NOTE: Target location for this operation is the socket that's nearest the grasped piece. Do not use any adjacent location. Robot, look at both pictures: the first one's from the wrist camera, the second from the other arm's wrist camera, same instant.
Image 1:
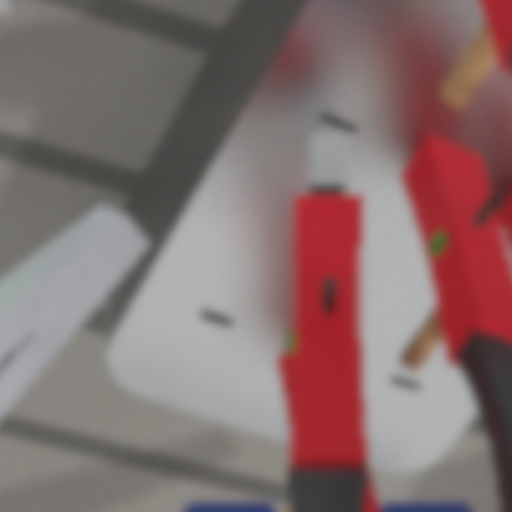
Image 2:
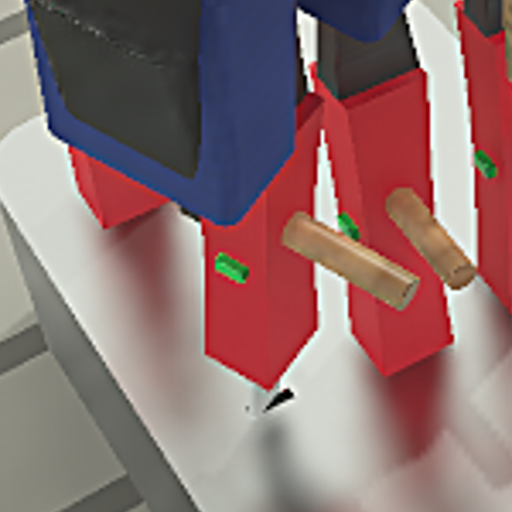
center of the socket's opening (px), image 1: (338, 124)
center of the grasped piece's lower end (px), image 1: (328, 136)
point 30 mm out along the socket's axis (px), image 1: (377, 305)
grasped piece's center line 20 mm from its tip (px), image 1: (328, 285)
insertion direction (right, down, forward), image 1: [-0.11, -0.63, 0.77]
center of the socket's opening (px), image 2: (270, 401)
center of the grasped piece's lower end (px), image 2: (264, 404)
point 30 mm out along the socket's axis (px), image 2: (215, 143)
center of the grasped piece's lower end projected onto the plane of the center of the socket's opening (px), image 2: (266, 414)
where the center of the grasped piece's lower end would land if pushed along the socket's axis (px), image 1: (326, 128)
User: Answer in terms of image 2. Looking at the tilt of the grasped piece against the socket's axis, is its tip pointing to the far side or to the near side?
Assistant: far side
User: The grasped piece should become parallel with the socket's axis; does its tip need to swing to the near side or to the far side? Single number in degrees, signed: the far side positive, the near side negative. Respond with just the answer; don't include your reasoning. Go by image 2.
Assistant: -13
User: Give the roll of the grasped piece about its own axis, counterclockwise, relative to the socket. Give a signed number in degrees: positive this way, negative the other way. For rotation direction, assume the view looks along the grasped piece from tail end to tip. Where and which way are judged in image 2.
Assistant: 28
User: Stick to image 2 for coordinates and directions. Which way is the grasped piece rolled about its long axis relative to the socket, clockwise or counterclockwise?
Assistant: counterclockwise
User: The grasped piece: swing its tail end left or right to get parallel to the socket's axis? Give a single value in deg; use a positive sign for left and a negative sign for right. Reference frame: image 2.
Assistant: 5
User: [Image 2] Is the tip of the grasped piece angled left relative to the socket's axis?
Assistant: yes
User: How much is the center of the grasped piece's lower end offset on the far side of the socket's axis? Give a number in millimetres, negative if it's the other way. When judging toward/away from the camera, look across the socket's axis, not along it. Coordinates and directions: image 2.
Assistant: -1
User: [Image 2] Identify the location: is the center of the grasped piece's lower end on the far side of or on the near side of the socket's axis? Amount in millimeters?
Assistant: near side, 1 mm
